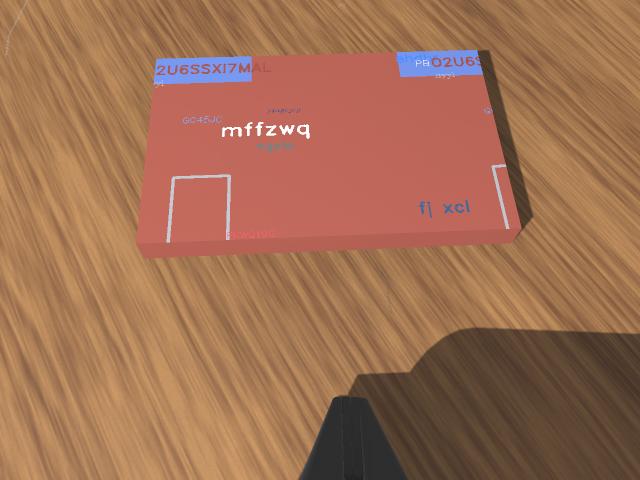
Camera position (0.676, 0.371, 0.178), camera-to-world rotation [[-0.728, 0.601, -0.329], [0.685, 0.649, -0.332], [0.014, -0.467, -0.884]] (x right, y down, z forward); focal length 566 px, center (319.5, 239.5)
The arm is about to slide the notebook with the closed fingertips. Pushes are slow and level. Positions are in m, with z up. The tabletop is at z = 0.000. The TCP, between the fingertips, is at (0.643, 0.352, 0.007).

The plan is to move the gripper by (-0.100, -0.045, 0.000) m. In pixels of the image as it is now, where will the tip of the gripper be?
(453, 131)

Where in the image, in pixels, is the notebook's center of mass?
(323, 145)

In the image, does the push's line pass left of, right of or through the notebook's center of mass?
Right of it

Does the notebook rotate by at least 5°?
Yes
